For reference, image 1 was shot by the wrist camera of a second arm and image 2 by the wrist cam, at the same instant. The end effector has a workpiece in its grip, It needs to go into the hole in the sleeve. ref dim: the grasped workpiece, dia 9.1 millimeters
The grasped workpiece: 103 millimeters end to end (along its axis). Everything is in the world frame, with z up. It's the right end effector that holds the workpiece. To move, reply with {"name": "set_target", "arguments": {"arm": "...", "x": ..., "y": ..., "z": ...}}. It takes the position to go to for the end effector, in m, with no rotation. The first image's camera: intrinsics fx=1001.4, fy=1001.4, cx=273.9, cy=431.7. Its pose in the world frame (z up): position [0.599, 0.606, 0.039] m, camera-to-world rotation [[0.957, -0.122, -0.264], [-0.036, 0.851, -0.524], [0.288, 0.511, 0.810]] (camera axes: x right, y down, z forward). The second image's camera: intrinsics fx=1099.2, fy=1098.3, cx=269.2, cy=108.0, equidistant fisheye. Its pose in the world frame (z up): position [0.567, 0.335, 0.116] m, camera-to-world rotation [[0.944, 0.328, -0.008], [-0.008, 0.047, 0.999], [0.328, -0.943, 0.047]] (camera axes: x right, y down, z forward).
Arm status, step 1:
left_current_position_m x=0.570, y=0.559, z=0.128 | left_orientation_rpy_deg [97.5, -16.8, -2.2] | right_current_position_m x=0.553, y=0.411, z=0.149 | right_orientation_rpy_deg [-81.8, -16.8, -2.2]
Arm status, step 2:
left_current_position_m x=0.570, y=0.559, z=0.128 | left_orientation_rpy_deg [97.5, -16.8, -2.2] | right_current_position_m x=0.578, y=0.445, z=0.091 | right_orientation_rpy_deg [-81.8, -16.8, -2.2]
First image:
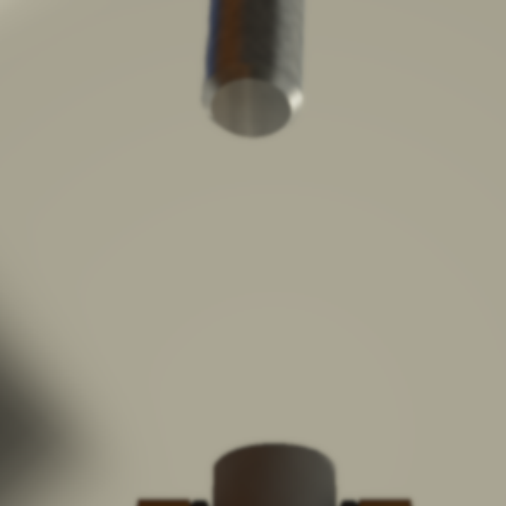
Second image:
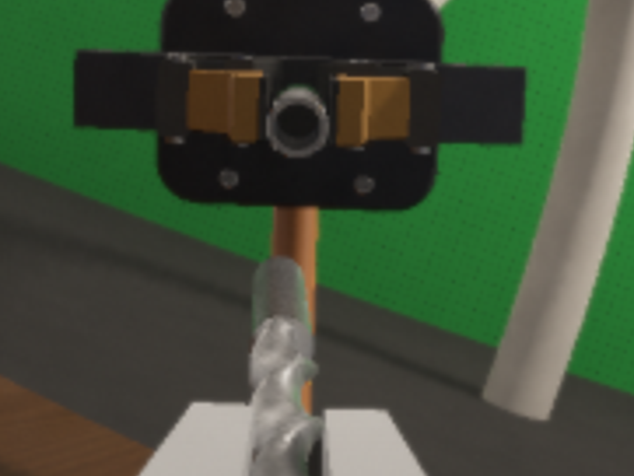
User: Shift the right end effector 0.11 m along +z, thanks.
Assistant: {"name": "set_target", "arguments": {"arm": "right", "x": 0.578, "y": 0.445, "z": 0.201}}

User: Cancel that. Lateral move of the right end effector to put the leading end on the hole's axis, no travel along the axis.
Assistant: {"name": "set_target", "arguments": {"arm": "right", "x": 0.572, "y": 0.442, "z": 0.116}}

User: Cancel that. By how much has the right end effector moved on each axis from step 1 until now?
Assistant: x=0.025, y=0.034, z=-0.058

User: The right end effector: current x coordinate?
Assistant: 0.578 m
